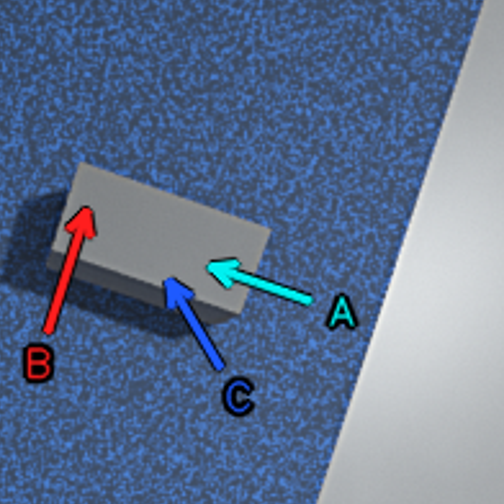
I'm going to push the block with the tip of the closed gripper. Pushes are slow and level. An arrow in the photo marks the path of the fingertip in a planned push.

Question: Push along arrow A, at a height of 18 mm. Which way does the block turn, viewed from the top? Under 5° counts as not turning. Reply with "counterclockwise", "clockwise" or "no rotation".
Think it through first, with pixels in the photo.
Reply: The push goes from (308, 300) to (212, 267).
In the photo, it goes mostly left.
The center of mass is at (152, 249).
The push's line passes through the center of mass.
Pushing left, through the center of mass, slides it with almost no turn.
Answer: no rotation
